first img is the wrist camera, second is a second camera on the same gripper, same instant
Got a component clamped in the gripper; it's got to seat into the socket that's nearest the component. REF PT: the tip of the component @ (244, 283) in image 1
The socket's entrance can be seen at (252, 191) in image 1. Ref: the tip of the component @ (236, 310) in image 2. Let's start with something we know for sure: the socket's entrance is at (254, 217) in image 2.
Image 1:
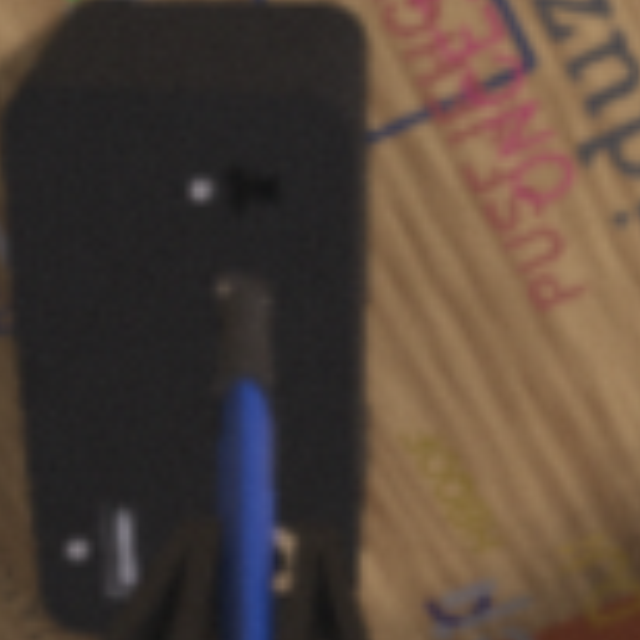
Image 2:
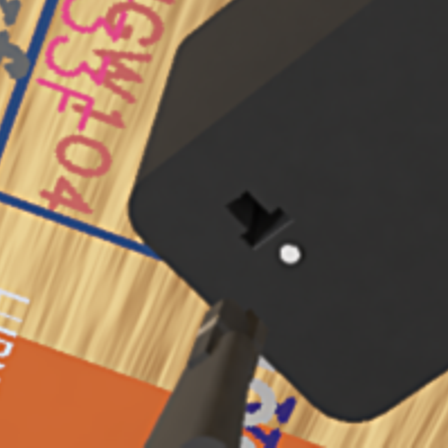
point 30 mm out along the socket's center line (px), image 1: (220, 312)
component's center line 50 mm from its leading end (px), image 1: (248, 571)
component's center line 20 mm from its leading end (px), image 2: (197, 425)
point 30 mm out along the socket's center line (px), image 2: (221, 389)
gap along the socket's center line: 20.2 mm
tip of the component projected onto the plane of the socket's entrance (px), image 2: (257, 201)
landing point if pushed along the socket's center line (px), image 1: (263, 204)

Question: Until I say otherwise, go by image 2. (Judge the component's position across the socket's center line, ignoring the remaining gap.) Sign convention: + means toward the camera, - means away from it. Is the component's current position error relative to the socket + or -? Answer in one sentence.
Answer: The error is +.

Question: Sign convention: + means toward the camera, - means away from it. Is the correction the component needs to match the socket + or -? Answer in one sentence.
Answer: The correction is -.

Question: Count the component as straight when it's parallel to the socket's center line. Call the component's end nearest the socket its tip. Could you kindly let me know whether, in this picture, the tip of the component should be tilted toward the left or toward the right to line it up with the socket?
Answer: The tip should be tilted toward the left.

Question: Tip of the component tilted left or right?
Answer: Right

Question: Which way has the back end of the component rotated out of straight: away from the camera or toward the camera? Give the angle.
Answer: Toward the camera, 5°

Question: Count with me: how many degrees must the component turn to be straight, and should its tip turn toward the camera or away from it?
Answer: 5 degrees, toward the camera.
